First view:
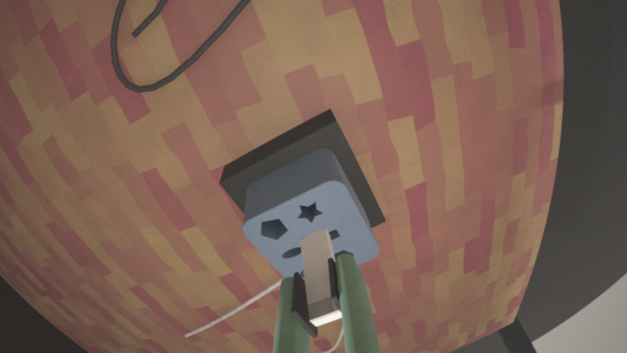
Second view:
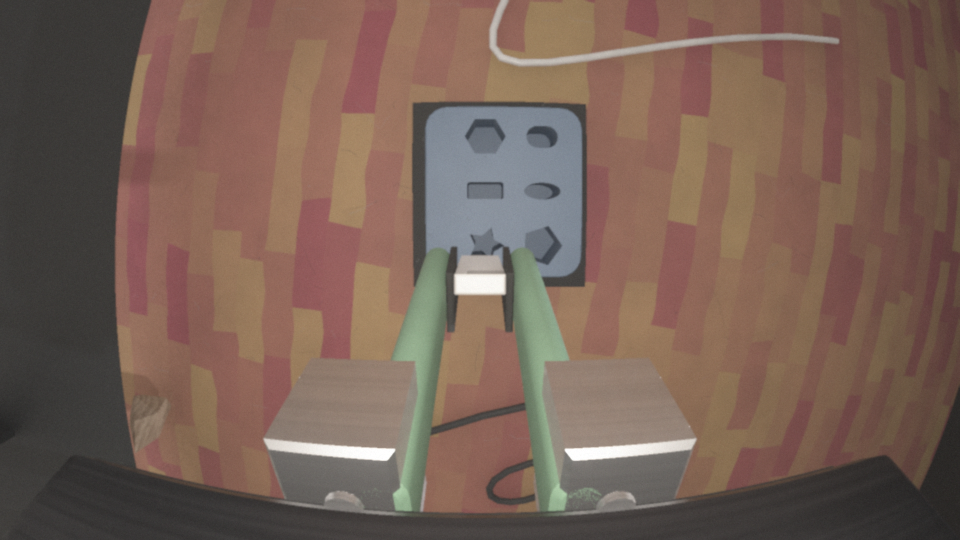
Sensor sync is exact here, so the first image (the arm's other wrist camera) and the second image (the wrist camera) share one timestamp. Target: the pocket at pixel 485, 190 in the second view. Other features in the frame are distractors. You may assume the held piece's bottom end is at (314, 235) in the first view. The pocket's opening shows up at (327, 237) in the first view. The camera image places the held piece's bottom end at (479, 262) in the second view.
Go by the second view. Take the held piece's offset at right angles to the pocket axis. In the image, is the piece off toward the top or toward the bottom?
Bottom
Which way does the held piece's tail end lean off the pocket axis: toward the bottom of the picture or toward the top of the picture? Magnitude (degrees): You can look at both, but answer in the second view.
0.0°
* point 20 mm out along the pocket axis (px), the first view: (331, 259)
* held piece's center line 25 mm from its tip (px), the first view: (320, 270)
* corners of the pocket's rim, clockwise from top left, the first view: (313, 239), (335, 228), (340, 236), (318, 246)
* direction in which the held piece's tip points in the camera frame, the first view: [-0.11, -0.52, 0.85]
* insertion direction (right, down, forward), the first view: [-0.11, -0.52, 0.85]
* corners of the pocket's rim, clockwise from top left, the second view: (466, 182), (503, 182), (503, 199), (466, 199)
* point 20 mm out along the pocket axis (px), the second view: (485, 189)
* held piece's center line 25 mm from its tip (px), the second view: (479, 271)
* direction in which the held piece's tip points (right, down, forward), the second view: [0.00, -0.14, 0.99]
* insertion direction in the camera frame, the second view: [0.00, -0.14, 0.99]
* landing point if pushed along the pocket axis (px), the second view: (479, 255)
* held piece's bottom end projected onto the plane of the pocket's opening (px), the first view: (309, 205)
